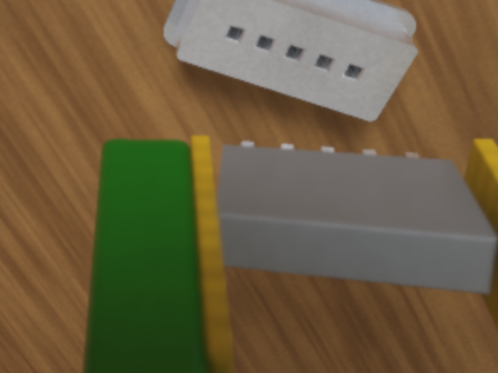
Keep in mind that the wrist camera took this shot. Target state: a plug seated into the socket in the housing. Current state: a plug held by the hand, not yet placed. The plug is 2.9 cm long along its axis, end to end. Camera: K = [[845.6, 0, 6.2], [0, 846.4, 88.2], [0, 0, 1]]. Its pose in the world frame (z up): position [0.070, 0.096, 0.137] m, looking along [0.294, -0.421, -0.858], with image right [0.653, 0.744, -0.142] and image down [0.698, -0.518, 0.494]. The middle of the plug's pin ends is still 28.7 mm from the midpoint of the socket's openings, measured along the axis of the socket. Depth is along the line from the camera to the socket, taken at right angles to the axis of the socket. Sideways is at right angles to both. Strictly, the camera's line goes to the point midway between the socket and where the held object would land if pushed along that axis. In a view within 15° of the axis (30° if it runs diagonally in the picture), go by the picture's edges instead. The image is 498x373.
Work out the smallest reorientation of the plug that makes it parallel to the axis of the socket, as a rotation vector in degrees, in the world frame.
[2, 15, 0]
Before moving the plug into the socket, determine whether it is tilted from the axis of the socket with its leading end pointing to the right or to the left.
right
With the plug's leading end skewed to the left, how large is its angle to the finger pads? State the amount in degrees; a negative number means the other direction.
-7
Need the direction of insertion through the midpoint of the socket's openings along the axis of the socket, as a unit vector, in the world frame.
[0.00, 0.00, -1.00]
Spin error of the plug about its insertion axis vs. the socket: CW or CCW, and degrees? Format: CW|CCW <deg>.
CCW 20
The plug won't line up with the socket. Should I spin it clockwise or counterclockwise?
Spin it 20° clockwise.
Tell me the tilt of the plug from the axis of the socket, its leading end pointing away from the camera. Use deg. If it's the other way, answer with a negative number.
15
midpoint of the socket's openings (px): (294, 53)
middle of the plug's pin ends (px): (326, 152)
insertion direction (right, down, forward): [0.14, -0.49, 0.86]
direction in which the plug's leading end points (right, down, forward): [0.28, -0.28, 0.92]
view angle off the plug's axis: 21°
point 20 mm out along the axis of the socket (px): (315, 118)
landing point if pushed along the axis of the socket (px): (294, 53)
